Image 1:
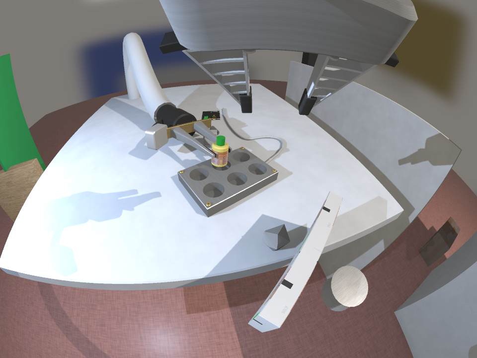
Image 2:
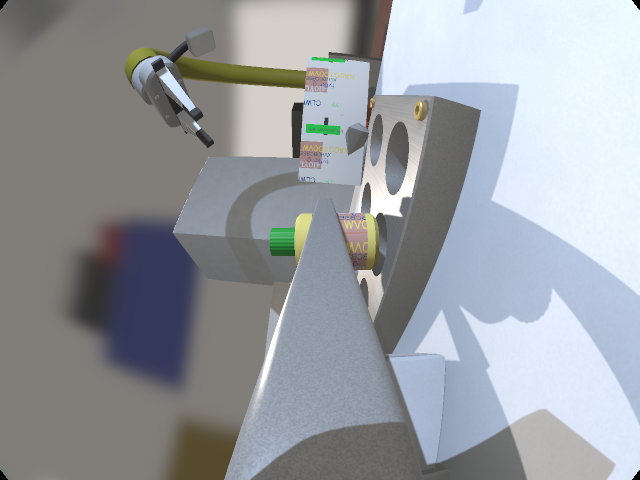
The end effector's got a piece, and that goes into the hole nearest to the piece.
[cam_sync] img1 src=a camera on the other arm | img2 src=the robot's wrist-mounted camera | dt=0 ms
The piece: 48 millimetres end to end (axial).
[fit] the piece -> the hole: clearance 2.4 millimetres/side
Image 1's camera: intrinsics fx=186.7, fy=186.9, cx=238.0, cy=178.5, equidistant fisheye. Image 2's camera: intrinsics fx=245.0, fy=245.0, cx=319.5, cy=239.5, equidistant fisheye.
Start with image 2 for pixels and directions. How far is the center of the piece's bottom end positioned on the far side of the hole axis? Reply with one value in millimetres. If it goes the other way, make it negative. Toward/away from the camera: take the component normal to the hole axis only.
-4
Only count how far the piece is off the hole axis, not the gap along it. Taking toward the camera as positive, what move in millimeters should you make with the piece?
-4 mm
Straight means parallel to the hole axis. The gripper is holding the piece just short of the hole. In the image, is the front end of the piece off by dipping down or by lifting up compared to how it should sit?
up
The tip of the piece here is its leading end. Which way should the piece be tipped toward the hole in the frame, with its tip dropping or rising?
dropping
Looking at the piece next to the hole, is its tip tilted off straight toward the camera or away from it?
Its tip is tilted off toward the camera.
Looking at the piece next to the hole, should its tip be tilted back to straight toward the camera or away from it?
Its tip should be tilted back away from the camera.
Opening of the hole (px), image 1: (221, 164)
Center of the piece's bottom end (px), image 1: (219, 163)
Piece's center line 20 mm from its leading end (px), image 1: (219, 153)
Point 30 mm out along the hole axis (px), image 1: (221, 149)
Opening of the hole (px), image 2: (377, 244)
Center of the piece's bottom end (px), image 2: (374, 241)
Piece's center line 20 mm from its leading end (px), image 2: (331, 241)
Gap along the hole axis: 3 mm
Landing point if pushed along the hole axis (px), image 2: (379, 242)
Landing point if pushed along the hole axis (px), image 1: (219, 164)
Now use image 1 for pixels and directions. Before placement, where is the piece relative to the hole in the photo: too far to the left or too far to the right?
It's too far to the left.
